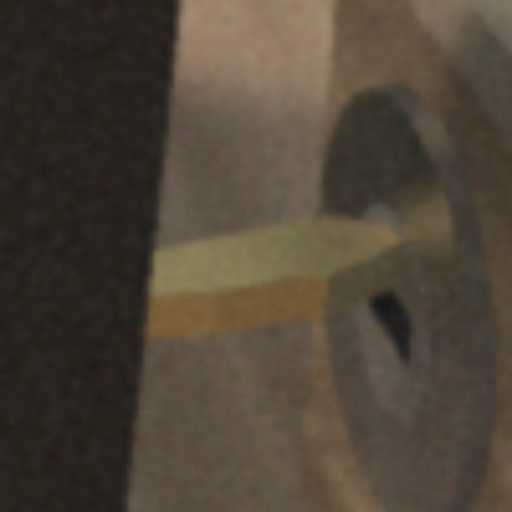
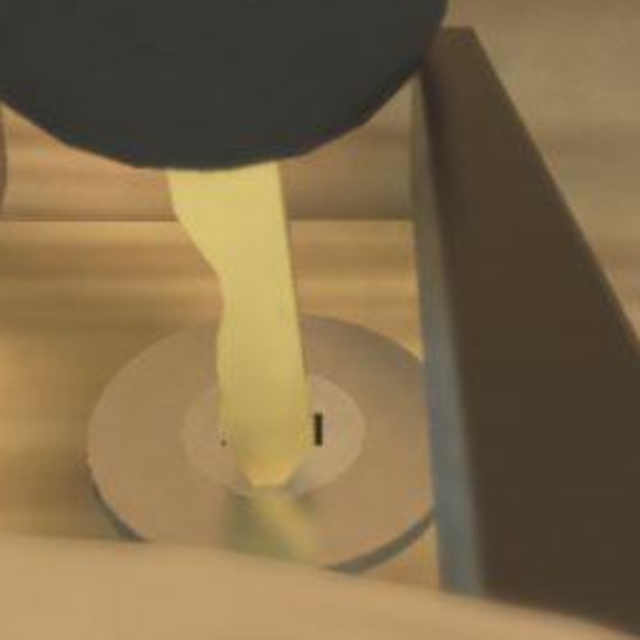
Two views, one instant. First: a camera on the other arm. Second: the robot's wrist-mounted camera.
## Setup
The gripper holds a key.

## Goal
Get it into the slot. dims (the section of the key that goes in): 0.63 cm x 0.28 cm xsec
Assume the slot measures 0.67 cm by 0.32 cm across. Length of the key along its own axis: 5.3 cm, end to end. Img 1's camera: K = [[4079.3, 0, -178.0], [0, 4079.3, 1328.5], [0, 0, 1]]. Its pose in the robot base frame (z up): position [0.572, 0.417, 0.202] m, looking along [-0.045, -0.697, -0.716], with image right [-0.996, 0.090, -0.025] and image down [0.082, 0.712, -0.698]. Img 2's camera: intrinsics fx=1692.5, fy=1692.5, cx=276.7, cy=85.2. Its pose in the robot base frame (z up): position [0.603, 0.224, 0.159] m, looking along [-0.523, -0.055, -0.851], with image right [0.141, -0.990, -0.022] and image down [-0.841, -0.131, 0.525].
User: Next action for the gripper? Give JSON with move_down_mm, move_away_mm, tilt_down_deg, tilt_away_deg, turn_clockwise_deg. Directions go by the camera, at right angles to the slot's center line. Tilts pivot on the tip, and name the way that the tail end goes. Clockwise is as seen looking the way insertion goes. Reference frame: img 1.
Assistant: {"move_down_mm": 3.2, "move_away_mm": 2.3, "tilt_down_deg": -3, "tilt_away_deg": 4, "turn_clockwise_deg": 0}
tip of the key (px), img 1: [393, 254]
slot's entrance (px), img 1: [390, 313]
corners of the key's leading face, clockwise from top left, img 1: [387, 224], [402, 240], [398, 284], [384, 267]
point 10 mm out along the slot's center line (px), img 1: [224, 340]
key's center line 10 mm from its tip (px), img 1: [230, 289]
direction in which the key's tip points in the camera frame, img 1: [0.94, -0.25, 0.21]
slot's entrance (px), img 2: [273, 430]
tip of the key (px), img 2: [269, 469]
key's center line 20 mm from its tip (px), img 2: [233, 223]
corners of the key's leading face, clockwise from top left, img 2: [255, 455], [284, 453], [283, 484], [254, 485]
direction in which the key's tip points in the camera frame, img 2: [0.11, 0.85, 0.52]
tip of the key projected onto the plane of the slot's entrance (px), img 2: [269, 472]
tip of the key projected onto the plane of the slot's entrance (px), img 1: [397, 253]
